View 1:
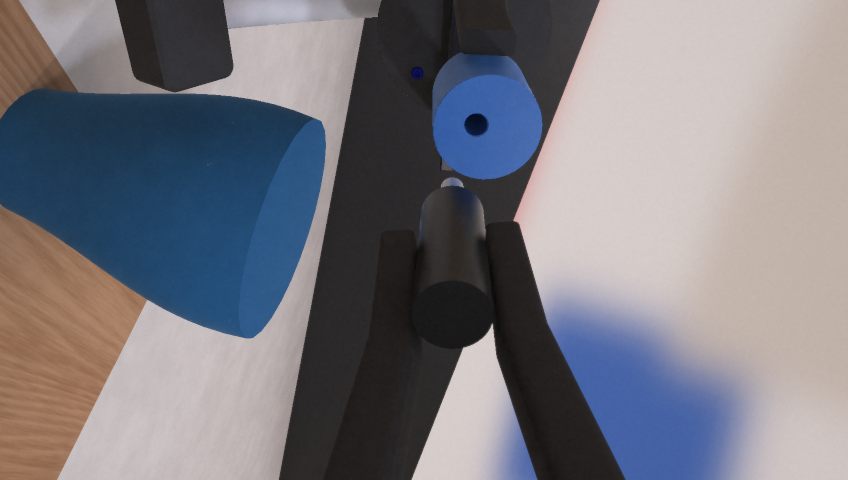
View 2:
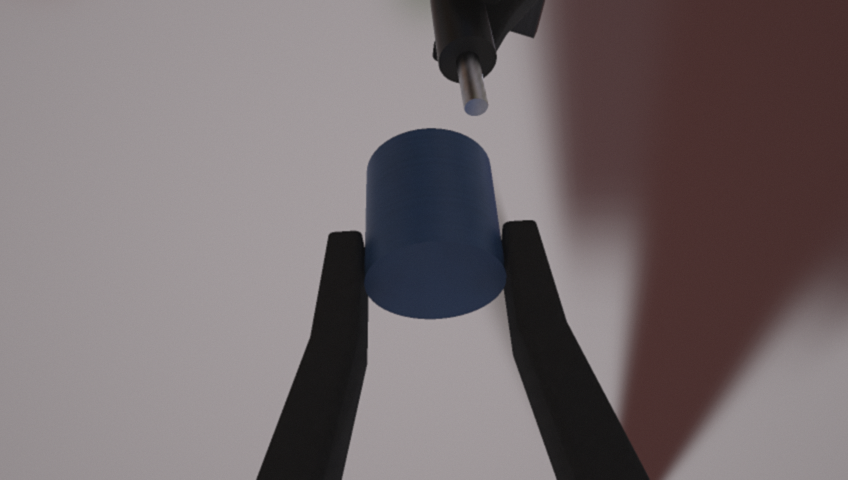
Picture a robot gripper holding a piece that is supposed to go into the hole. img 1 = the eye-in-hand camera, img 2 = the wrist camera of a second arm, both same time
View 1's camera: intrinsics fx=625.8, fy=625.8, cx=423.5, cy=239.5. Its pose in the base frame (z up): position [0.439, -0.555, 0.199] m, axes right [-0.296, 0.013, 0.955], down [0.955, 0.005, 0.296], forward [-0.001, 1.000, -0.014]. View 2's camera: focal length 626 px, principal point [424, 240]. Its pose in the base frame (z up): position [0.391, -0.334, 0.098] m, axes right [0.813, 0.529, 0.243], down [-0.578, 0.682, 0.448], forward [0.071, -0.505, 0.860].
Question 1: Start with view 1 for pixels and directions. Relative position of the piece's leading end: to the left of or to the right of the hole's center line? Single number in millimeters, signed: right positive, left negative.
-7.3
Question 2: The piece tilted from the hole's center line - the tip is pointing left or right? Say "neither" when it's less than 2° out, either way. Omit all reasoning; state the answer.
neither
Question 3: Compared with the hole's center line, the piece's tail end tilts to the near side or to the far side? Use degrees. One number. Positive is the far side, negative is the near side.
-3
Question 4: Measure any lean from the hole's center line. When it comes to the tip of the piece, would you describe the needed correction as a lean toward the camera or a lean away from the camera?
Toward
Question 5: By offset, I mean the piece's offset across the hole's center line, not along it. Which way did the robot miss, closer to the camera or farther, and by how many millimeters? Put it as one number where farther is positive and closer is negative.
+10.2 mm
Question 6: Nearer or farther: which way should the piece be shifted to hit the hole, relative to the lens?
Nearer
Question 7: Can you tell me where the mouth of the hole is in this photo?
[475, 125]
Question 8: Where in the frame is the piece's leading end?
[452, 187]
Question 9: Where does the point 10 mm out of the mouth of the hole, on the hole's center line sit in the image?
[478, 140]
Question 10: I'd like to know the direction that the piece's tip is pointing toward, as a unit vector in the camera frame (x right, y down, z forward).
[0.04, -0.45, 0.89]
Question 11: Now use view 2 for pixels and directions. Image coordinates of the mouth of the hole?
[423, 164]
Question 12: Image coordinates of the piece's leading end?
[476, 107]
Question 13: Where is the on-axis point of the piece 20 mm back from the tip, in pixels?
[464, 45]
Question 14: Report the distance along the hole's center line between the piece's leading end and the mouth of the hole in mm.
10.5 mm
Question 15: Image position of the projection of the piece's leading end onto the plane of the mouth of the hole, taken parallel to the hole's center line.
[480, 143]
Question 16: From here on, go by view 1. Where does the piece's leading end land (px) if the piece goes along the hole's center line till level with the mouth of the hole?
[450, 169]
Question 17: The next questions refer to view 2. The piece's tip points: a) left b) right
b
